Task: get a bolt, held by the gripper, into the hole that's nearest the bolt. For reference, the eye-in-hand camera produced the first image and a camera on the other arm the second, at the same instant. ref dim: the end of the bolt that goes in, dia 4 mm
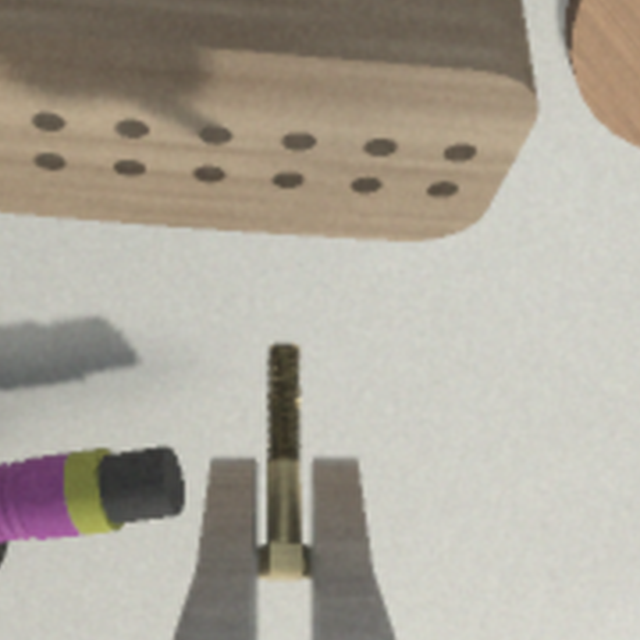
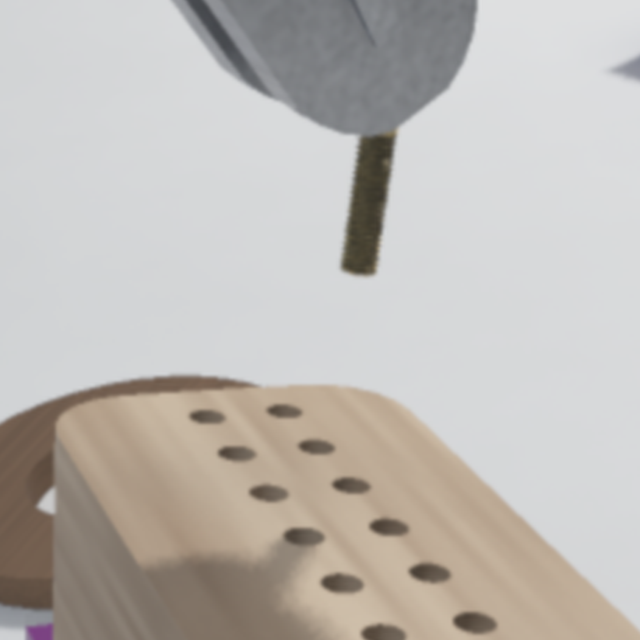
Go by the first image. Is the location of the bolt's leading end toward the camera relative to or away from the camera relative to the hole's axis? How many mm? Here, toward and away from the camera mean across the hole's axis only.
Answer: 1.8 mm toward

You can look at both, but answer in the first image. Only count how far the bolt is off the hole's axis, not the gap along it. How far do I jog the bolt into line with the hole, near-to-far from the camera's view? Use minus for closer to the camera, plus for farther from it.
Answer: +1.8 mm

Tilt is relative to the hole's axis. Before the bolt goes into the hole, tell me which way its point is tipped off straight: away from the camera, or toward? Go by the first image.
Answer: Toward

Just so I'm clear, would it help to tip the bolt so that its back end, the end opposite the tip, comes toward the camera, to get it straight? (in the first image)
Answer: Yes

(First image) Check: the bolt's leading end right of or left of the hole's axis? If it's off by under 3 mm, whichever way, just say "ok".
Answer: ok
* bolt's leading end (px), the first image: (284, 347)
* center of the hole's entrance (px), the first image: (288, 180)
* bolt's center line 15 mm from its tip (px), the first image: (284, 470)
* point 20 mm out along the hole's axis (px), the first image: (288, 321)
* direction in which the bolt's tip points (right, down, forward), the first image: [0.00, -0.83, 0.55]
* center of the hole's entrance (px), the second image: (351, 485)
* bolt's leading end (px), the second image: (357, 271)
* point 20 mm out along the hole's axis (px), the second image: (367, 307)
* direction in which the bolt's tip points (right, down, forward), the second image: [-0.18, 0.90, 0.40]
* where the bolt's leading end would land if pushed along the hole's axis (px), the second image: (339, 490)
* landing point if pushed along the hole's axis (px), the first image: (284, 172)
